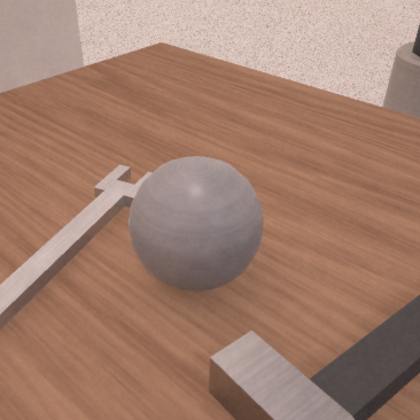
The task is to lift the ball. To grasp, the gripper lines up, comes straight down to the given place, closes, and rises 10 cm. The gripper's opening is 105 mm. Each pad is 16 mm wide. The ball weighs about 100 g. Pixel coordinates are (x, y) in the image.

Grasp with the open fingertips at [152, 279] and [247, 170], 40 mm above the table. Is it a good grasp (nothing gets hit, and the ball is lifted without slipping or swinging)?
Yes
